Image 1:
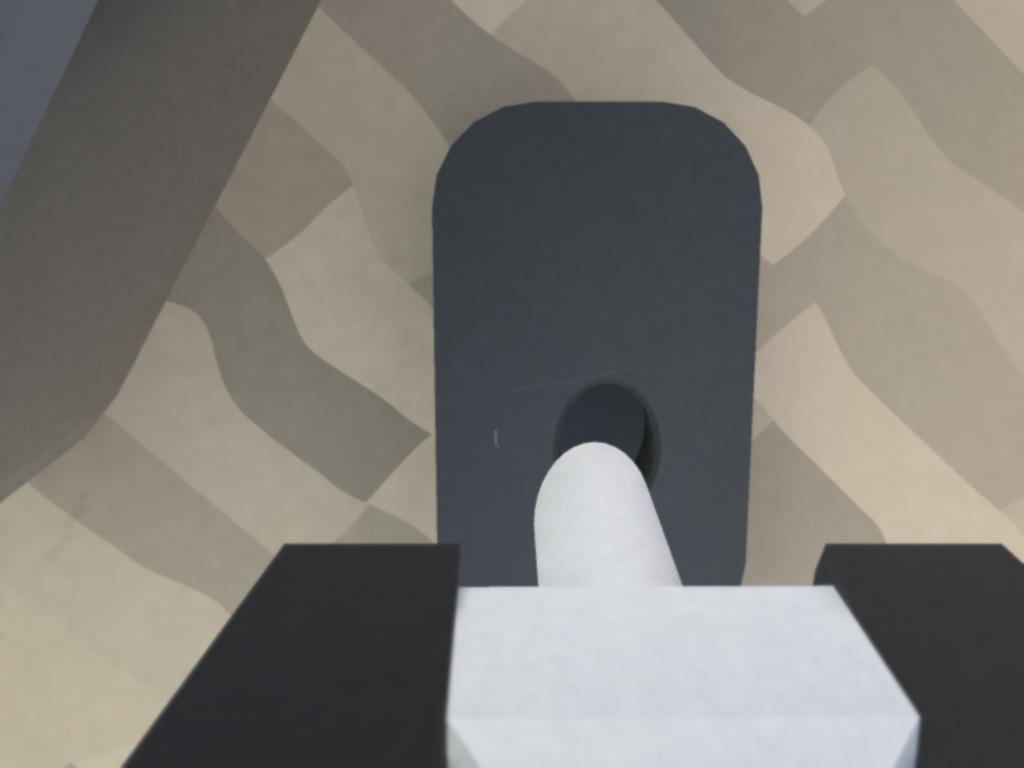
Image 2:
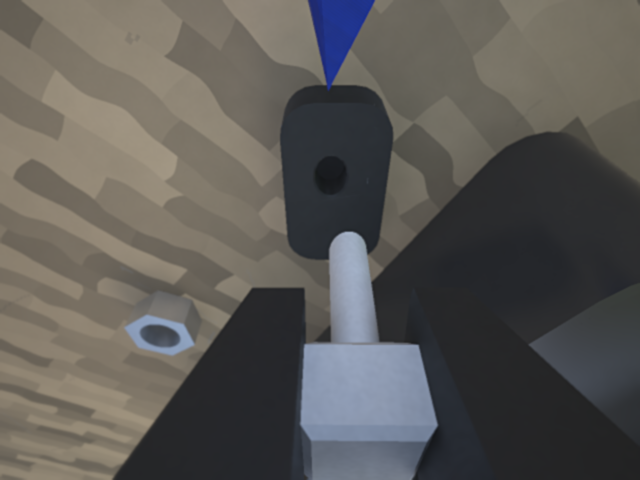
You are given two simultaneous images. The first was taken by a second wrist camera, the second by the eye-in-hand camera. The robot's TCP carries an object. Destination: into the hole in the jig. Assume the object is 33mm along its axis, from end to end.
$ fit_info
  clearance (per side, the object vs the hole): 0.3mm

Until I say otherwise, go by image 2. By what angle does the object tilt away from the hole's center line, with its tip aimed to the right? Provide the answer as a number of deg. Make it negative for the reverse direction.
0

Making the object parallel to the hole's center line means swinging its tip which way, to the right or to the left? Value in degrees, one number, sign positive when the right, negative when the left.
0

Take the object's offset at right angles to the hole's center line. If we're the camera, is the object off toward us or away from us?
away from us

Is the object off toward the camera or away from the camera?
away from the camera

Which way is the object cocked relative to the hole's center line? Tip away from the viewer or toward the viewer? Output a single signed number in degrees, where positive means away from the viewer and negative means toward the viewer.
+1
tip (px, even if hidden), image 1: (592, 519)
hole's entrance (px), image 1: (607, 450)
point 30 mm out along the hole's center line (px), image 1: (655, 625)
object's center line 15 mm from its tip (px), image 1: (618, 643)
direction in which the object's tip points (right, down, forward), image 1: [-0.01, -0.24, 0.97]
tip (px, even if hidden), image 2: (347, 250)
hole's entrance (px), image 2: (330, 177)
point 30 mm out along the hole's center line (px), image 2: (335, 277)
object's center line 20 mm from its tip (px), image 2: (355, 349)
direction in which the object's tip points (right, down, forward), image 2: [0.01, -0.63, 0.78]
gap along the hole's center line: 21.2 mm
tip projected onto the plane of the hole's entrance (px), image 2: (341, 186)
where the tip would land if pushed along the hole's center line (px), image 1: (573, 420)
